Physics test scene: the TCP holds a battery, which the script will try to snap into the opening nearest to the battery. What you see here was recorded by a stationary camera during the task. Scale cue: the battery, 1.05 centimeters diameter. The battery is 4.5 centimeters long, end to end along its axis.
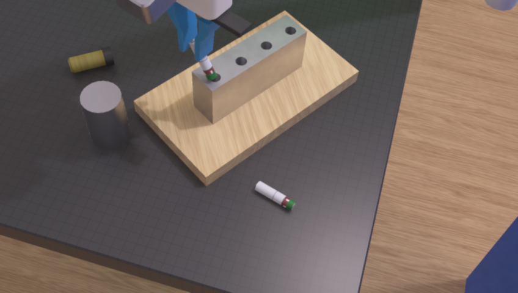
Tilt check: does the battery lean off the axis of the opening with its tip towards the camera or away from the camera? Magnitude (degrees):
towards, 20.6 degrees
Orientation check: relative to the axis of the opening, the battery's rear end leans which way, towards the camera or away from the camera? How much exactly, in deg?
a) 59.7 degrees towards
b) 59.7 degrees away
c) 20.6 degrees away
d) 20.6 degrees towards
c
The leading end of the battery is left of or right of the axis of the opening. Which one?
left
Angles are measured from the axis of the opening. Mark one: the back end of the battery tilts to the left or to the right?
left
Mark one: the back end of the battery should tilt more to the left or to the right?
right
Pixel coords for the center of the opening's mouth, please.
[214, 77]
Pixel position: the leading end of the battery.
[212, 77]
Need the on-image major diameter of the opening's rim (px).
12 px
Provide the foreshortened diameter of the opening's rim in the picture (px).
9 px
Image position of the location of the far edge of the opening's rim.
[214, 72]
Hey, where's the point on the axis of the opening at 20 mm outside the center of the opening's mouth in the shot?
[214, 64]
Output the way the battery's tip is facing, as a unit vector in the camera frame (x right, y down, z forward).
[0.37, 0.74, 0.56]
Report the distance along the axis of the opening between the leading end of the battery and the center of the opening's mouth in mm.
3.7 mm
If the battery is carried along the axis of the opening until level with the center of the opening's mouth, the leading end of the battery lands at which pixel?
[212, 79]
